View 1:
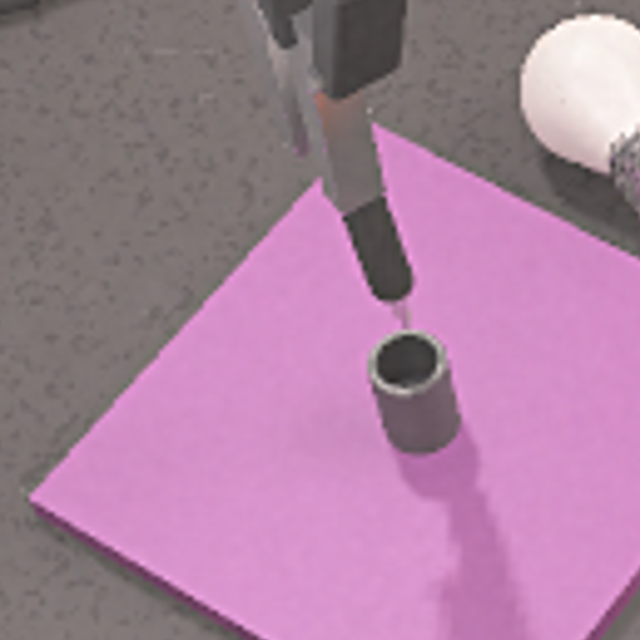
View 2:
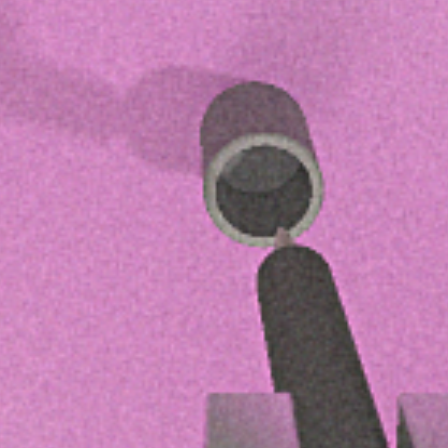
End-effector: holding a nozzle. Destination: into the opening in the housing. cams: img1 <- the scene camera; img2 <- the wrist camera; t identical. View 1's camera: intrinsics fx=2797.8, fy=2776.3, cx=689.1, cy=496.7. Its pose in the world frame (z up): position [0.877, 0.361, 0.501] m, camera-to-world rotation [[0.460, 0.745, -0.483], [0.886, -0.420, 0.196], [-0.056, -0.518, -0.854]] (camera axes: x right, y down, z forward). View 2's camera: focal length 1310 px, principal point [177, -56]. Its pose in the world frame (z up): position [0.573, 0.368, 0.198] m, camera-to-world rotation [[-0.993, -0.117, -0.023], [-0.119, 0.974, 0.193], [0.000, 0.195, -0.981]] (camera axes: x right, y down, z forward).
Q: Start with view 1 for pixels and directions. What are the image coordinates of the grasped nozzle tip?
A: [408, 329]
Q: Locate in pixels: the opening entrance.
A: [406, 361]
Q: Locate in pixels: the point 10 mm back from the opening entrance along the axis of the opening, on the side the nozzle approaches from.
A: [399, 333]
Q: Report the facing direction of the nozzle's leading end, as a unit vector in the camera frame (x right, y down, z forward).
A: [0.11, 0.49, 0.86]
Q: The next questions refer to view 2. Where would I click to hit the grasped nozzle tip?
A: [281, 231]
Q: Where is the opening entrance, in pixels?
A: [263, 191]
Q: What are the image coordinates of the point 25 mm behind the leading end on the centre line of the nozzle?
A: [301, 310]
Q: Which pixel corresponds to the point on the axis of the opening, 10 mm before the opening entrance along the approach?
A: [268, 221]
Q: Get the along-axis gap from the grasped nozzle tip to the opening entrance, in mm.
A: 6.7
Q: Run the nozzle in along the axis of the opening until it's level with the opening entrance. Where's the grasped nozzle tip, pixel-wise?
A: [277, 211]
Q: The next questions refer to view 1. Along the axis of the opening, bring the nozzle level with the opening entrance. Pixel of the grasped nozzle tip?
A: [413, 348]
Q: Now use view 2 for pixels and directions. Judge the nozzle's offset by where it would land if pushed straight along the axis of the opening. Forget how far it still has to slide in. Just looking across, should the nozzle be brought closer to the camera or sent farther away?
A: closer
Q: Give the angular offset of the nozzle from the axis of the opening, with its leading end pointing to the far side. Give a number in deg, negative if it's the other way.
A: 3
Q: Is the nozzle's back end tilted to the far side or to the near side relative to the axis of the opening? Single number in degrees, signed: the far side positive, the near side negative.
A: -3
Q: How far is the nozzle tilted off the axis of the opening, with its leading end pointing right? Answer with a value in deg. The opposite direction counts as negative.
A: -1
